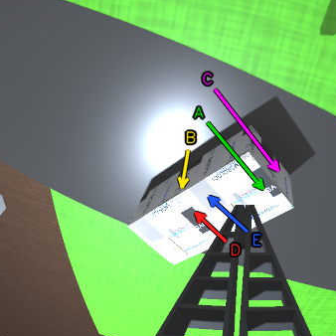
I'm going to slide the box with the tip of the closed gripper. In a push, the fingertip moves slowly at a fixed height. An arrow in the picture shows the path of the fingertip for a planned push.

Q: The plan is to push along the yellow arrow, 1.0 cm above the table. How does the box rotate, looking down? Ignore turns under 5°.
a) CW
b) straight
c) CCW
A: c
